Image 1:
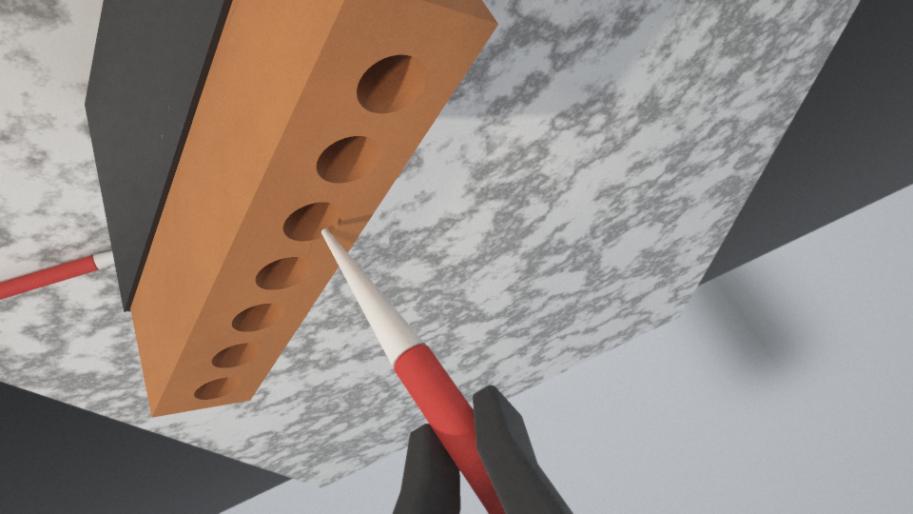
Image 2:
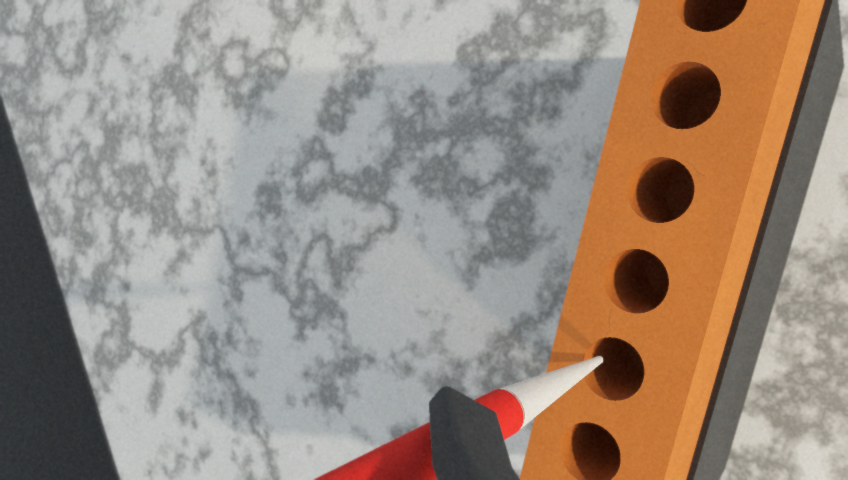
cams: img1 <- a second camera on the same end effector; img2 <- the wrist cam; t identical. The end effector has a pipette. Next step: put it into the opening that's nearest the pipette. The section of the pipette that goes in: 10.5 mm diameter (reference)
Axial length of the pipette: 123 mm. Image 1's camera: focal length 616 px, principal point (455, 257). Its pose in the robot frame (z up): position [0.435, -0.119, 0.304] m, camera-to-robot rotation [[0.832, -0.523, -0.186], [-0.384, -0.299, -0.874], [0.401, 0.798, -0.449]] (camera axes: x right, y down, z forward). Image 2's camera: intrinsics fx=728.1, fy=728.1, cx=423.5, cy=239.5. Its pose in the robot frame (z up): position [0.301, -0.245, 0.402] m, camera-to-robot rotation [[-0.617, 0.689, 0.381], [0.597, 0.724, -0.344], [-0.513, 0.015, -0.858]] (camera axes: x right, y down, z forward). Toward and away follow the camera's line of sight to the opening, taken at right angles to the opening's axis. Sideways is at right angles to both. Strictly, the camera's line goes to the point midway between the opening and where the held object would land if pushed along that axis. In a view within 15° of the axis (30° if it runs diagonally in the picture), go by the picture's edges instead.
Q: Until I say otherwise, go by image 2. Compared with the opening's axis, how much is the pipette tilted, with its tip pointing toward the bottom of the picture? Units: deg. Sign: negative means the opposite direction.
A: -1
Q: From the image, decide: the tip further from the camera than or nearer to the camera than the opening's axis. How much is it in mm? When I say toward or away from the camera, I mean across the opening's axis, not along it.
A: 1.2 mm further
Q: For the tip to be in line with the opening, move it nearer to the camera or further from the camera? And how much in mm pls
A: 1.2 mm nearer
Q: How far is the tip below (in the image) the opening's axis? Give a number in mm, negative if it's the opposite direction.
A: -3.9
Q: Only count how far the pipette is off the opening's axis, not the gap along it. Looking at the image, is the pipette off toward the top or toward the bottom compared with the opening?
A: It's off toward the top of the image.
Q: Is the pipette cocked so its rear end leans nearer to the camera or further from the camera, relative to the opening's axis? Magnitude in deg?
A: 11° further
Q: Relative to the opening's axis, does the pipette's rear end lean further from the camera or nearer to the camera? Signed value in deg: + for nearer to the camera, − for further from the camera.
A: -11
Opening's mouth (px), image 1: (313, 222)
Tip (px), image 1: (324, 231)
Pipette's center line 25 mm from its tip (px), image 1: (365, 291)
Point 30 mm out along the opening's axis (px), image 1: (346, 307)
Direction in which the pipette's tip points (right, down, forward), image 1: [-0.56, -0.70, 0.45]
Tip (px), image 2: (599, 359)
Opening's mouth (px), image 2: (612, 368)
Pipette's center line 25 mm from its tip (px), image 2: (555, 383)
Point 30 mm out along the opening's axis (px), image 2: (577, 389)
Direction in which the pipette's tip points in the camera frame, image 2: [0.64, -0.12, 0.76]
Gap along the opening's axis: 1.8 mm
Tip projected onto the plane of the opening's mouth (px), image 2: (601, 358)
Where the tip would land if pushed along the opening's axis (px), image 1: (322, 226)
